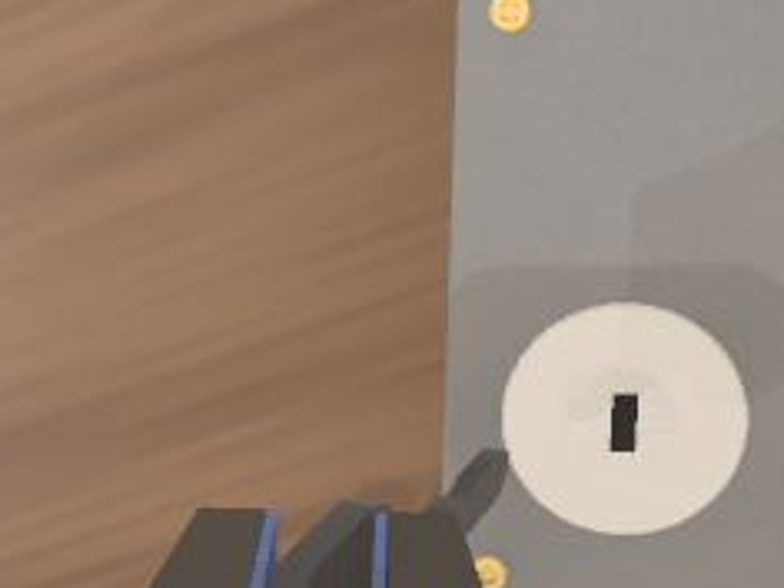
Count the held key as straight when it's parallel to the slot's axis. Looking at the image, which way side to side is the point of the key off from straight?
Right
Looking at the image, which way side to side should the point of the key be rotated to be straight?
Left
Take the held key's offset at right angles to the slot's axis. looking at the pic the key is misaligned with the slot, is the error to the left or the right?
to the left
